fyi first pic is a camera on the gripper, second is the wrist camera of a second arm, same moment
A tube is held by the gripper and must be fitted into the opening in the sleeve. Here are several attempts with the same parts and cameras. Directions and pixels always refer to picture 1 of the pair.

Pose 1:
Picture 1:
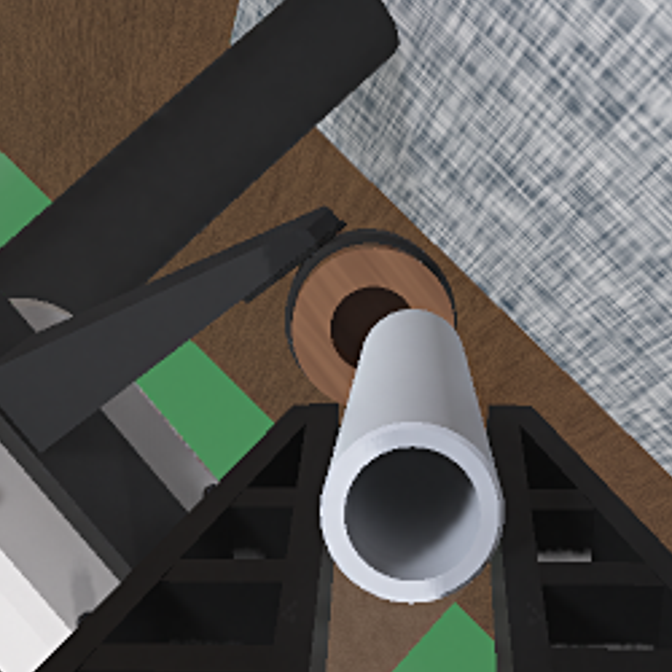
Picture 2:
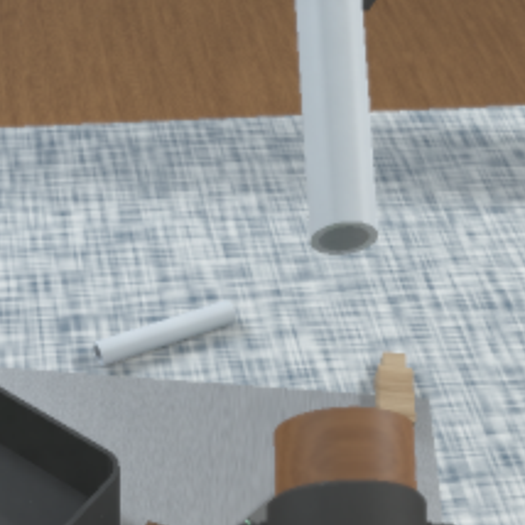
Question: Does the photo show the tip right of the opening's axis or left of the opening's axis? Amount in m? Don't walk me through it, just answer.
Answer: Right, 0.0037 m

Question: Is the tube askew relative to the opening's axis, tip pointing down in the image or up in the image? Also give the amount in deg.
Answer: 0°
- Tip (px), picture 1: (413, 360)
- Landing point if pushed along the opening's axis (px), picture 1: (397, 325)

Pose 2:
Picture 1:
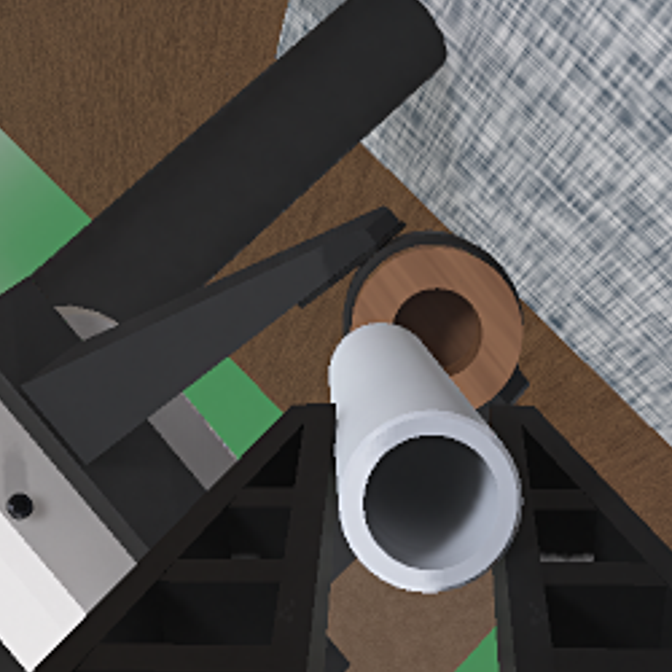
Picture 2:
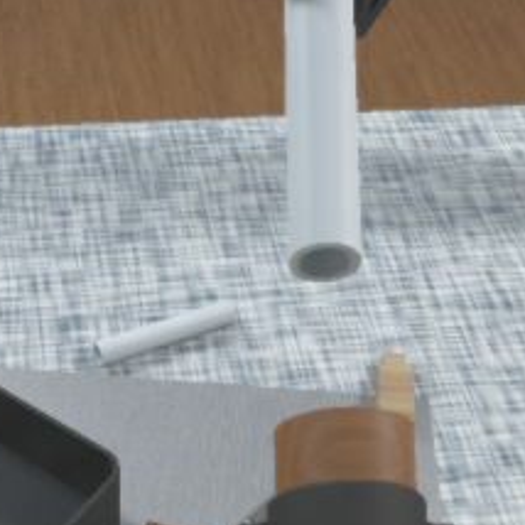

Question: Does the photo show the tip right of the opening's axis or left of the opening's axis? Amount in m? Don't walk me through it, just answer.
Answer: Left, 0.0082 m

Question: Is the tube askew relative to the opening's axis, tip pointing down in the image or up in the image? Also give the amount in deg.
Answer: Down, 1°
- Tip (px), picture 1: (380, 374)
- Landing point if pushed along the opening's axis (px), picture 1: (379, 348)

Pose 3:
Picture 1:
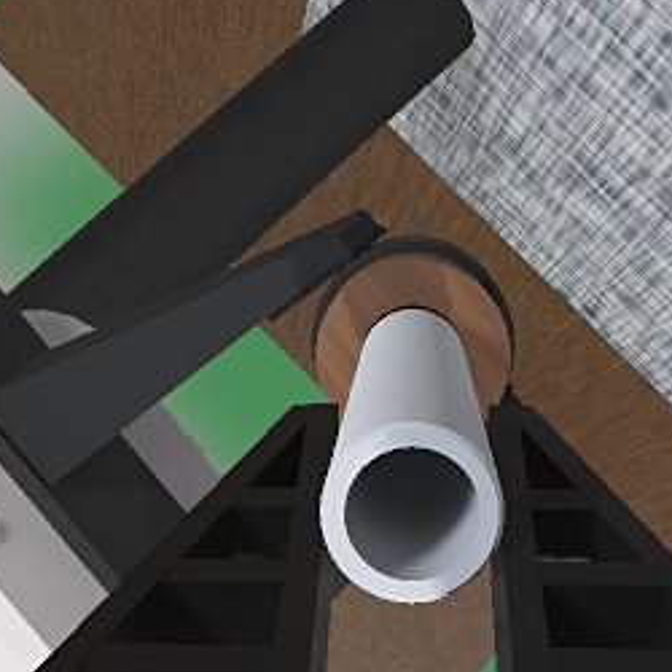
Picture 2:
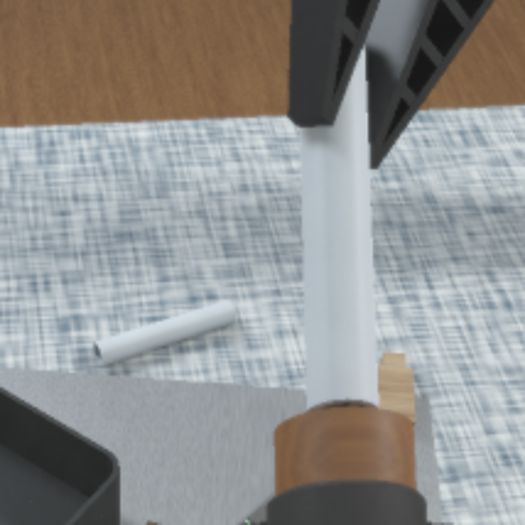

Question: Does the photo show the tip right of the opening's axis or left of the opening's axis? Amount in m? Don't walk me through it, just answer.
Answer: 0.0000 m

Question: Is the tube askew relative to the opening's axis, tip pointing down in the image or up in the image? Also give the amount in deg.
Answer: 0°
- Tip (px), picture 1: (413, 360)
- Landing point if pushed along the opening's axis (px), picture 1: (413, 356)

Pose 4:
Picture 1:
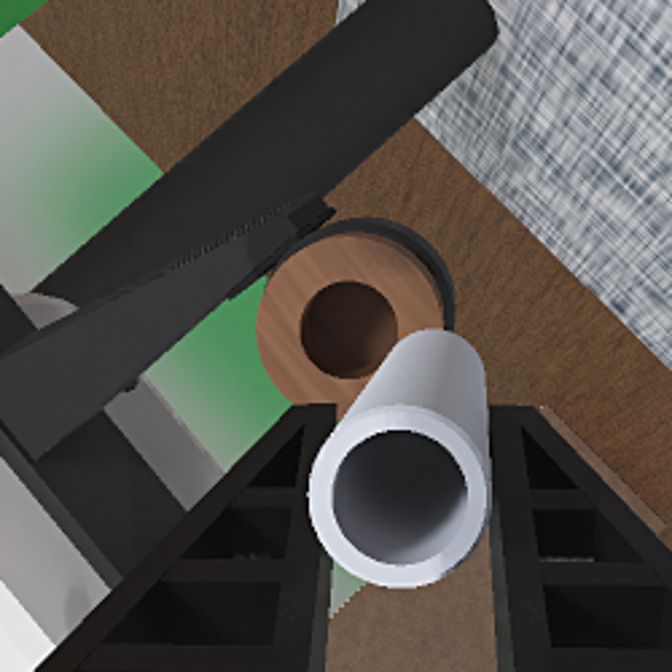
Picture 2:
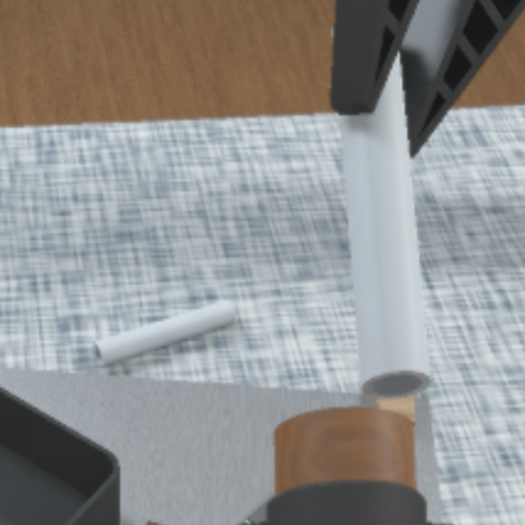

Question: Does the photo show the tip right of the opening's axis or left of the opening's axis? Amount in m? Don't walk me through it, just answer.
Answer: Right, 0.0115 m

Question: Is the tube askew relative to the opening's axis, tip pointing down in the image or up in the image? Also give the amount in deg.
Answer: Down, 3°
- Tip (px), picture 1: (433, 380)
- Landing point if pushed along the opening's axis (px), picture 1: (435, 368)

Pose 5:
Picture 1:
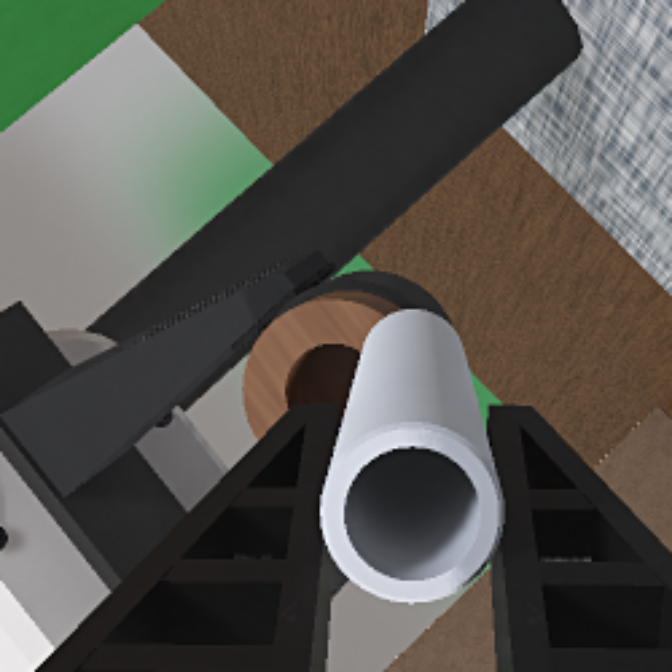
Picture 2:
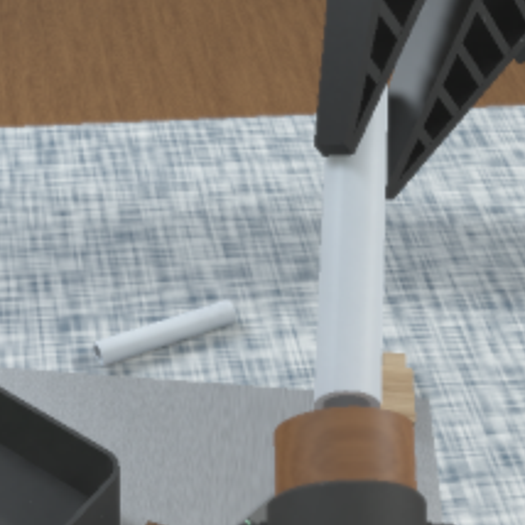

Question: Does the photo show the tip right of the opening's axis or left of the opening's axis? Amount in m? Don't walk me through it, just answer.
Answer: Right, 0.0117 m
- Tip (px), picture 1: (413, 360)
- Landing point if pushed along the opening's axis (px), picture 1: (422, 350)

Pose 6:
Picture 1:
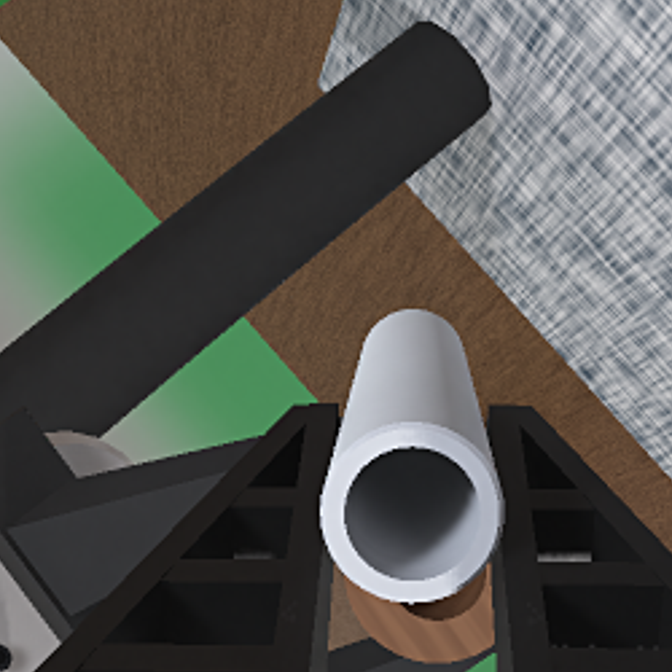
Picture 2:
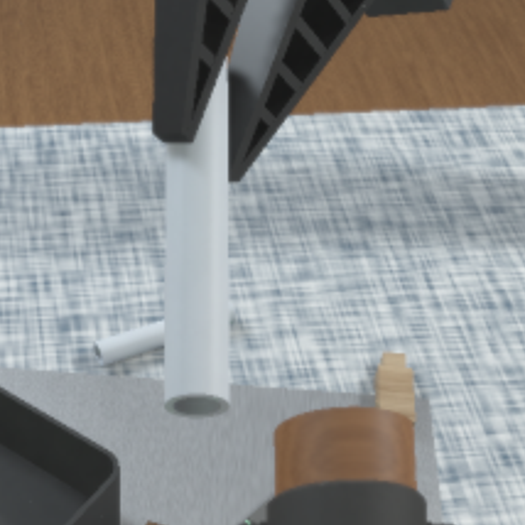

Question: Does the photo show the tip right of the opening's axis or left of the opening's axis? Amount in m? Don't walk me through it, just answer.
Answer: Left, 0.0032 m

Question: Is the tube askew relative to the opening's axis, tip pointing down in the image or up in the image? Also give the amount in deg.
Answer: 0°
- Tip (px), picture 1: (413, 360)
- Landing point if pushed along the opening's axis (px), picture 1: (413, 349)
